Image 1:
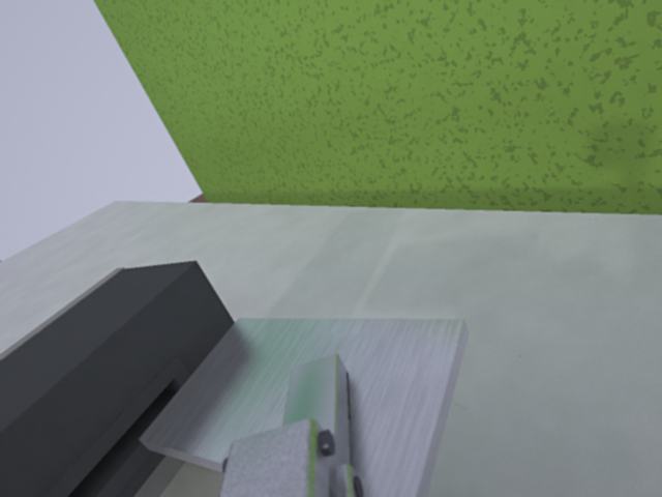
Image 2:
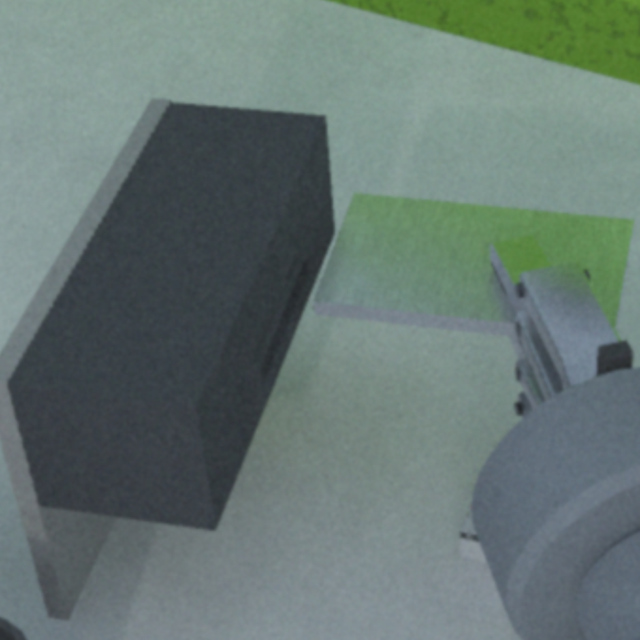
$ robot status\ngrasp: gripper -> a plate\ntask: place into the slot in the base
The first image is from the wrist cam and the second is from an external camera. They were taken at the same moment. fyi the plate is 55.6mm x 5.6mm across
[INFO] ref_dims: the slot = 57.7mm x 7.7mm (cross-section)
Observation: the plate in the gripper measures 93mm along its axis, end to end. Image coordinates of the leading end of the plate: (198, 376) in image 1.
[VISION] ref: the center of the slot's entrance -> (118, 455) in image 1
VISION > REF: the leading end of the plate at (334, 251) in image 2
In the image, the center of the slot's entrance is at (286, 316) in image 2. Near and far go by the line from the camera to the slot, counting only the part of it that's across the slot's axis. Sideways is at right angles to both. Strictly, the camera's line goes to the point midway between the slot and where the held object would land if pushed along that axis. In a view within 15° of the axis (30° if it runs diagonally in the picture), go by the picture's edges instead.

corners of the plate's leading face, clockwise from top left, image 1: (238, 318), (244, 327), (148, 449), (138, 439)
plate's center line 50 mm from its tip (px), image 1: (306, 389)
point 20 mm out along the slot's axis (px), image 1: (154, 467)
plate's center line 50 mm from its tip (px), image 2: (487, 267)
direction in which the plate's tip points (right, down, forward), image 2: [-0.97, -0.11, 0.21]
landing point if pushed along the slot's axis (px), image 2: (313, 249)
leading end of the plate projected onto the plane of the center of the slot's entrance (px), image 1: (186, 374)
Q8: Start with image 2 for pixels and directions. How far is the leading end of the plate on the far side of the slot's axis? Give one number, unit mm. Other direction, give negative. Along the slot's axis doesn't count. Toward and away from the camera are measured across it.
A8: +24.8
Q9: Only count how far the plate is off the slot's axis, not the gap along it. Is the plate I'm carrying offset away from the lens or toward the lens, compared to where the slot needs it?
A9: It's offset away from the lens.
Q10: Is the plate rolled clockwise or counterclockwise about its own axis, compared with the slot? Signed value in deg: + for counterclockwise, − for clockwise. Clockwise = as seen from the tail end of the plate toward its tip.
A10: +2
